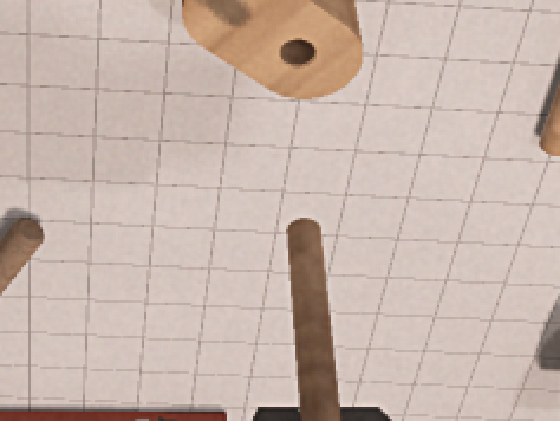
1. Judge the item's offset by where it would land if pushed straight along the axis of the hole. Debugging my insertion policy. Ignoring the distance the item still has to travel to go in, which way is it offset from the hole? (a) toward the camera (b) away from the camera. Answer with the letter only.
b

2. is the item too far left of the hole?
yes

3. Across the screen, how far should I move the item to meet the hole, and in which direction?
1.4 mm to the right

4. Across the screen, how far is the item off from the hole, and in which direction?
1.4 mm to the left
